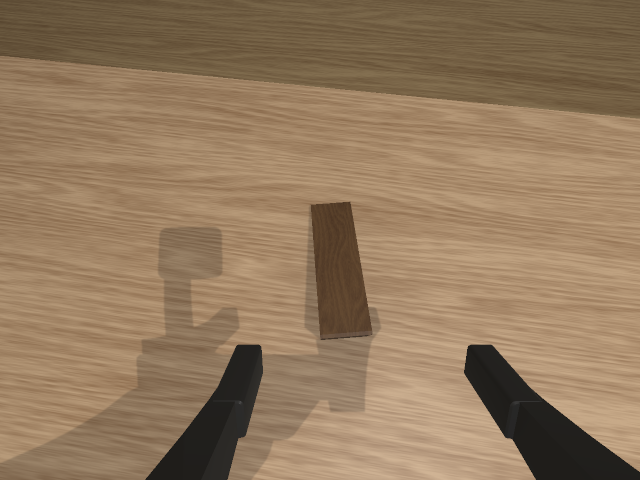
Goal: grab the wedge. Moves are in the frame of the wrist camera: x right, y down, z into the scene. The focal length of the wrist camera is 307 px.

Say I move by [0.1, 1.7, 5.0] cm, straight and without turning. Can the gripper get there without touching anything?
Yes
